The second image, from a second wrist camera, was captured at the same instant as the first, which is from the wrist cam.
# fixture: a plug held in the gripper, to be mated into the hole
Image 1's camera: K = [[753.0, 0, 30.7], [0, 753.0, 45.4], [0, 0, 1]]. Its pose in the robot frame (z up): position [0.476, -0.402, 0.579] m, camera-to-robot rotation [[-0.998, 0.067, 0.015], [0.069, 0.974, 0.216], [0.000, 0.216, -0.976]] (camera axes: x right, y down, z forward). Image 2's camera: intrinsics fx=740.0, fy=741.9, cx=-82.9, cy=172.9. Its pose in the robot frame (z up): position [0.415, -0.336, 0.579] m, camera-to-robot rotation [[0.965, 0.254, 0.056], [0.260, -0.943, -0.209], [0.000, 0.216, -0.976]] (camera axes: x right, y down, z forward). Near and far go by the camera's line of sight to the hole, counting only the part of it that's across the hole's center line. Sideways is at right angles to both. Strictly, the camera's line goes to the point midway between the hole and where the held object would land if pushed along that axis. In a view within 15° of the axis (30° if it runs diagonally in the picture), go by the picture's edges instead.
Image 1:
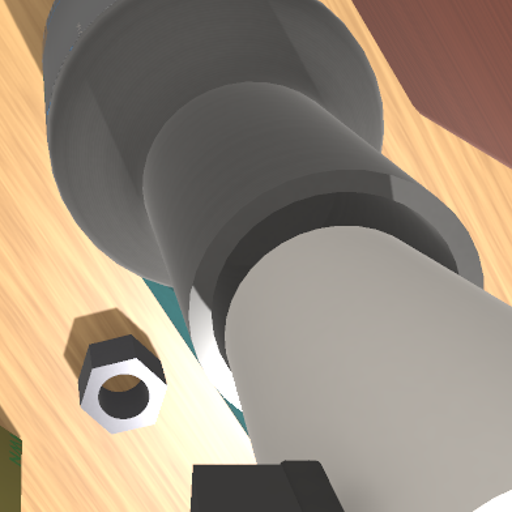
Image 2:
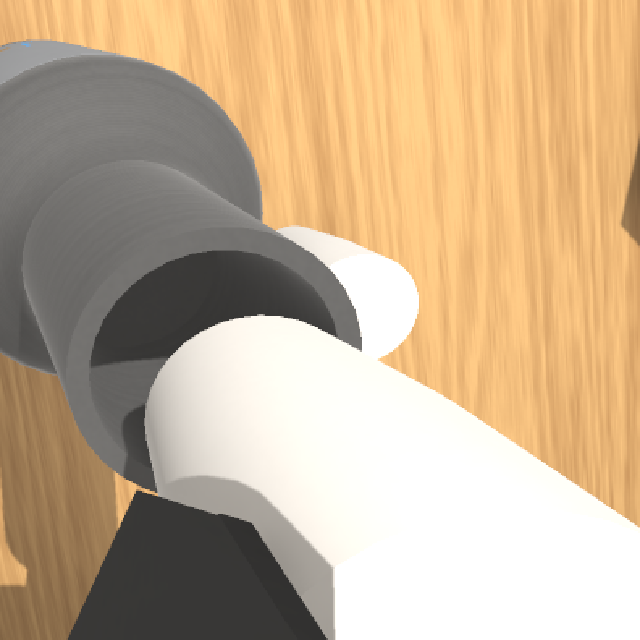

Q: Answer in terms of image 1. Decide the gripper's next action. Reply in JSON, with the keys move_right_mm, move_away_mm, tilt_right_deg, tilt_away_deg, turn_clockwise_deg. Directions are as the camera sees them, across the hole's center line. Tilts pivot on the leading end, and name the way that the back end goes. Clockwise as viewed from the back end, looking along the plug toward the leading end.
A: {"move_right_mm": 1.2, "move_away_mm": 2.4, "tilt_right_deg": -2, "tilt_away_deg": -2, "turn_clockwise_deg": 0}
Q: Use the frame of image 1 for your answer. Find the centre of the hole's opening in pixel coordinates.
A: (336, 307)
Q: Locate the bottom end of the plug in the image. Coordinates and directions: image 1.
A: (333, 327)
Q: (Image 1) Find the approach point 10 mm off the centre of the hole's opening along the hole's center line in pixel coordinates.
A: (385, 376)
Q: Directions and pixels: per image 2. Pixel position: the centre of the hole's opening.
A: (213, 369)
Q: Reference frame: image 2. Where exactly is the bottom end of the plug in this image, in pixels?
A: (255, 418)
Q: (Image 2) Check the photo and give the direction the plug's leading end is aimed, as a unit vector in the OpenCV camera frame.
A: [0.05, -0.20, 0.98]
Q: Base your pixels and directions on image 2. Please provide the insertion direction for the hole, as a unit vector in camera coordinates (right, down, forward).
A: [0.00, -0.22, 0.98]
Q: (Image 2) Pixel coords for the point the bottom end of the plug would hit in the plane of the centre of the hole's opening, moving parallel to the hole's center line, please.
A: (231, 388)
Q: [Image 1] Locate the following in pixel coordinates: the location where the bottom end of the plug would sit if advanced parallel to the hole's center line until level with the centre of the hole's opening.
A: (311, 295)
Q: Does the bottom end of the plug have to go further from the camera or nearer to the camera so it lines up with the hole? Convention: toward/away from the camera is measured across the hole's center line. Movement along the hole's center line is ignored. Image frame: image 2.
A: Nearer
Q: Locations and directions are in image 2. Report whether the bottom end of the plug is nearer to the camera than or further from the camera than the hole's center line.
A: Further
